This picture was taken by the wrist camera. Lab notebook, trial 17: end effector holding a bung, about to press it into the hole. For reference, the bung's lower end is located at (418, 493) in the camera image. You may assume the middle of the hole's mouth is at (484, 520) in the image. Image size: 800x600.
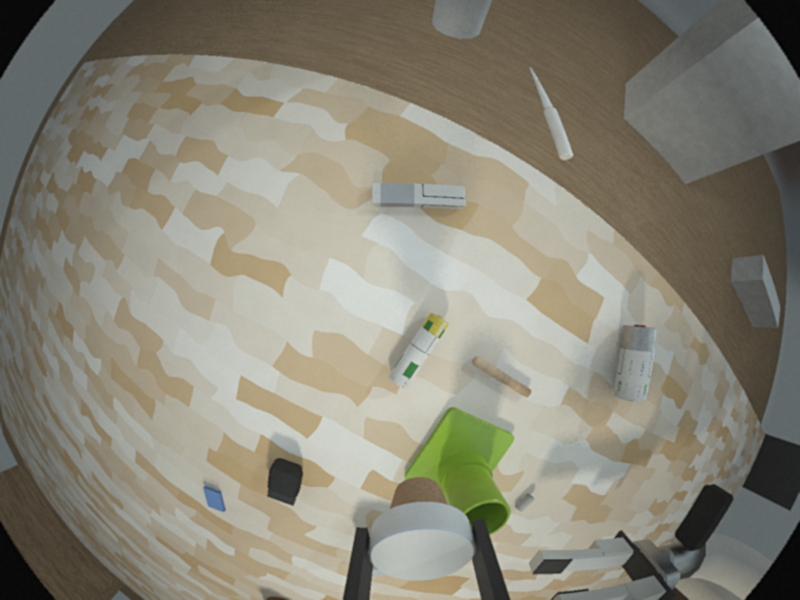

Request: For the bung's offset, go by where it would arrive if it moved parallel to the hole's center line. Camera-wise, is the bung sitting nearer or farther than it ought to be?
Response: nearer
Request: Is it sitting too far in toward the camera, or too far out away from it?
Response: Too far in toward the camera
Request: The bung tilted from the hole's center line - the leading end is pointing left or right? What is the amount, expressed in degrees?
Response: 4° right
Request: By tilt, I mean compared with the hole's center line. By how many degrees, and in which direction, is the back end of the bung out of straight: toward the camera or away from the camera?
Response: 3°, away from the camera
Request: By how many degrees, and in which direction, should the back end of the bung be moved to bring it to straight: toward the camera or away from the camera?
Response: 3°, toward the camera
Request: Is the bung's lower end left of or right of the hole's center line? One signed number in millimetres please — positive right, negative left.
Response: -28.8
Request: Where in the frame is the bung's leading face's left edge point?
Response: (395, 498)
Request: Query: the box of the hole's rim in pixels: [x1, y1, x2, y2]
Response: [459, 502, 507, 536]
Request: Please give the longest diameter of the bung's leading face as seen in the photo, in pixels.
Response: 47
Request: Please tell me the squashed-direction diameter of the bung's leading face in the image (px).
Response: 32
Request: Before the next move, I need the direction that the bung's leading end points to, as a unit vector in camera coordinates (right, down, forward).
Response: [0.01, -0.07, 1.00]
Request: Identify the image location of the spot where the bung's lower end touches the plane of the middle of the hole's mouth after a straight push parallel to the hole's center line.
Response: (416, 485)
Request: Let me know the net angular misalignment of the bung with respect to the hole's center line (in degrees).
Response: 5
